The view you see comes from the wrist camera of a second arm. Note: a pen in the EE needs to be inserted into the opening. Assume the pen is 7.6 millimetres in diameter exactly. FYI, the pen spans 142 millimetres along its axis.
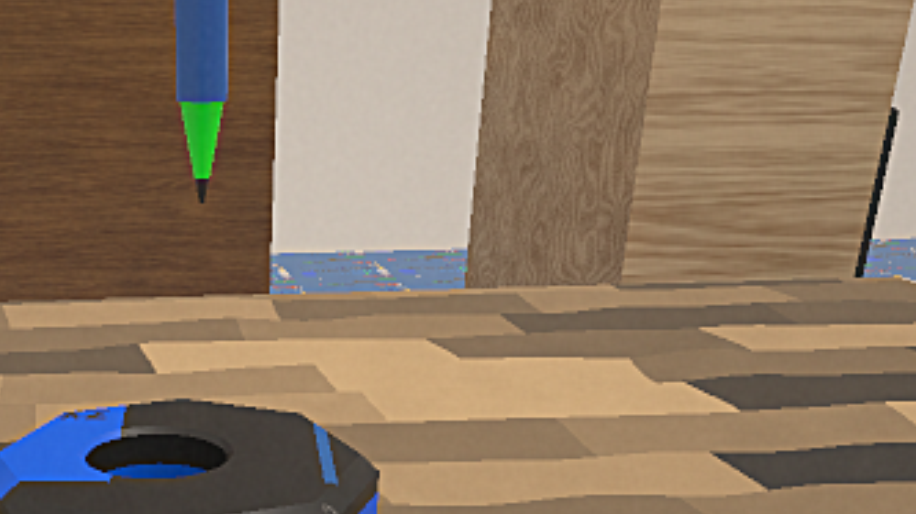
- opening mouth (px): (156, 451)
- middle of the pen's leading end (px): (202, 202)
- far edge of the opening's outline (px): (157, 428)
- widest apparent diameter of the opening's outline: 141 px
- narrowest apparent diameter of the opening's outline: 48 px
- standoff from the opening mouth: 13.0 mm
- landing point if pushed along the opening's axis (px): (202, 287)
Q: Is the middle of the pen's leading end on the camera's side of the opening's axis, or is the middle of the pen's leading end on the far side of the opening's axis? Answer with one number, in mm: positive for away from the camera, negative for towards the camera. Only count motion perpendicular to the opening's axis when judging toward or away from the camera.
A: 75.3
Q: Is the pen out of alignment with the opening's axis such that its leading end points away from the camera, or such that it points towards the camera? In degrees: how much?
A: towards, 1°
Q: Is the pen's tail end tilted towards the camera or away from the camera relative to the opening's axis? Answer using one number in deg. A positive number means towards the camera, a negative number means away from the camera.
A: -1
